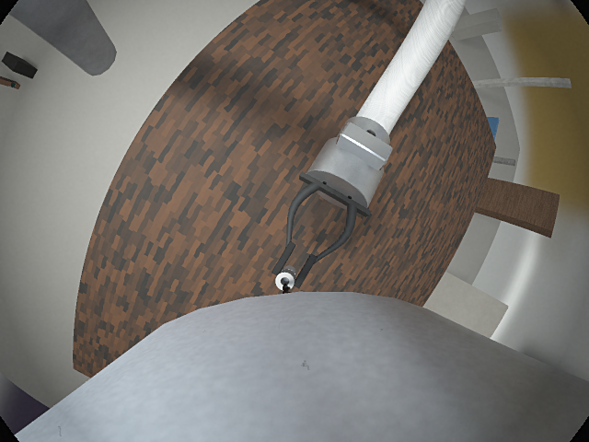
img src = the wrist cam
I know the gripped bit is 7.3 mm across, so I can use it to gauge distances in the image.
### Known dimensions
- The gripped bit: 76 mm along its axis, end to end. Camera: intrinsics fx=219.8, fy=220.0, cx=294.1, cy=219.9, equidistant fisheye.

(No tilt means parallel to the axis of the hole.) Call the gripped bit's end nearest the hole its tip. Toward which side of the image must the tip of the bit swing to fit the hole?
Right
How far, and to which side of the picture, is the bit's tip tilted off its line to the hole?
8° to the left
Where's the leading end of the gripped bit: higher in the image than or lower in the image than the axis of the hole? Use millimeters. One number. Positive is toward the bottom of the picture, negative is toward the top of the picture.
2.1
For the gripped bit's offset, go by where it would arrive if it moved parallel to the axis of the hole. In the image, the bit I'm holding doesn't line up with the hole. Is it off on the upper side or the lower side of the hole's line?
lower
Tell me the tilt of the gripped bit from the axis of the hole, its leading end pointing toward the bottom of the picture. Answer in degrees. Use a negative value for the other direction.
0
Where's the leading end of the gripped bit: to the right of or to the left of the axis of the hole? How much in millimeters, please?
Right, 2.9 mm
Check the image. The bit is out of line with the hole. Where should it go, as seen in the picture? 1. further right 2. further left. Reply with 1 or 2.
2
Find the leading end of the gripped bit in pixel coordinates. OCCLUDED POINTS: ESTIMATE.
(286,286)
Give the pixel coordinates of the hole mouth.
(284,281)
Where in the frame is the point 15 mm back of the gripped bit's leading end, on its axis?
(286,290)
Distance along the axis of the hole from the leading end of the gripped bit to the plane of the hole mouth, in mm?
Can't tell exactly when looking along the axis: roughly 0 to 18 mm. A look from the side would help.
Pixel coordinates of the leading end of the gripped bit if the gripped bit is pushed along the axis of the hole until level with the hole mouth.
(287,283)
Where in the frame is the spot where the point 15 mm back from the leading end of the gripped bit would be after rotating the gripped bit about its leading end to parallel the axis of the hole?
(284,290)
